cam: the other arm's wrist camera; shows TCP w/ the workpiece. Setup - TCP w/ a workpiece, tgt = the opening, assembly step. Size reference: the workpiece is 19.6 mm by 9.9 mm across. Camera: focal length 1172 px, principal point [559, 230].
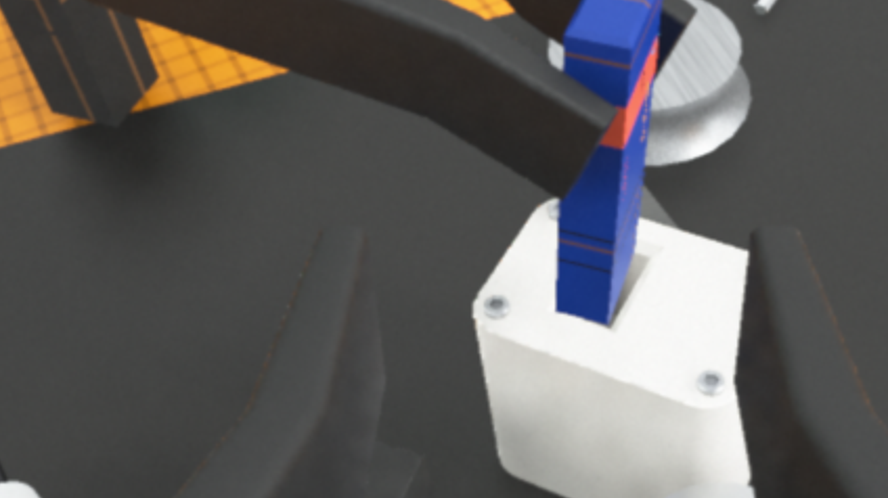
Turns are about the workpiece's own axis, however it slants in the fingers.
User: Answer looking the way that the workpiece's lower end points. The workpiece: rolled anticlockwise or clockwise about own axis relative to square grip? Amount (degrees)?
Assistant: anticlockwise, 13°
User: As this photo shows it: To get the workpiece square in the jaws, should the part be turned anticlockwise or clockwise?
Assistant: clockwise
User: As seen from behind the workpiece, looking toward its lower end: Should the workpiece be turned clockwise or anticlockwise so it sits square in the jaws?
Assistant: clockwise
